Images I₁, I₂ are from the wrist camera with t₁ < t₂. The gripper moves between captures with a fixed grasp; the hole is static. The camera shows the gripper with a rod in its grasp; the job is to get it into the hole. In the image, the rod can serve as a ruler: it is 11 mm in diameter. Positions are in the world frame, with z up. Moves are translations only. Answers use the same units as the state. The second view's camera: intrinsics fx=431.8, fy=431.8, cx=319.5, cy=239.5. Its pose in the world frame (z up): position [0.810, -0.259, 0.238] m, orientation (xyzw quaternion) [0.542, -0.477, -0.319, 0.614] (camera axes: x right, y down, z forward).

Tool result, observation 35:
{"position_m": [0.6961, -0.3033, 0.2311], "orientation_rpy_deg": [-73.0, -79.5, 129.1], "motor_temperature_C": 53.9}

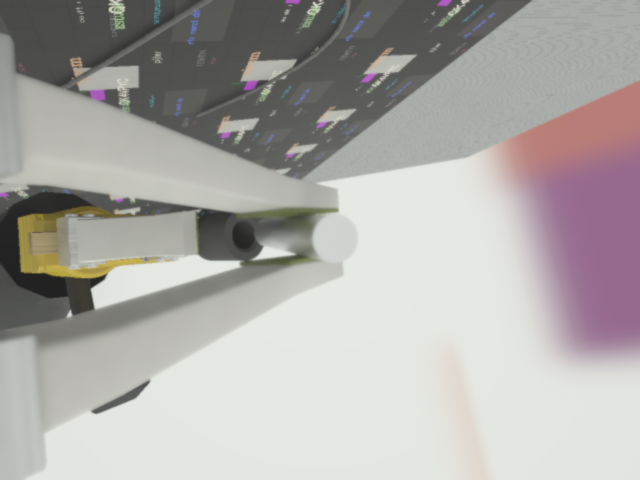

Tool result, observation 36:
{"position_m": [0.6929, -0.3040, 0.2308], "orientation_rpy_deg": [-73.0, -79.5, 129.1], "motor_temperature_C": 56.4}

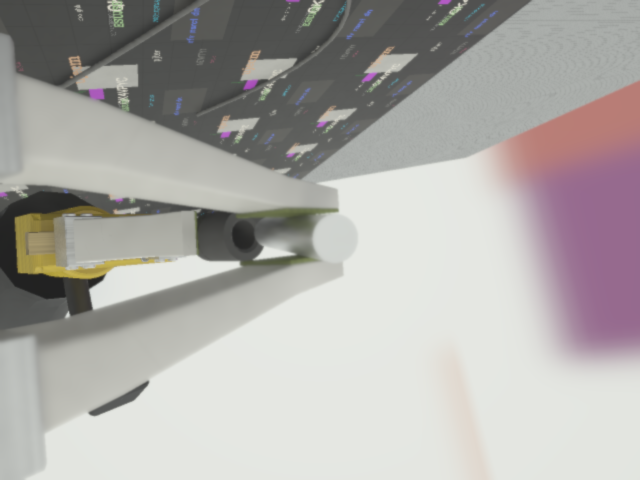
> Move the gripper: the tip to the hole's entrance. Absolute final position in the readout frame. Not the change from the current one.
[0.6839, -0.2973, 0.2291]
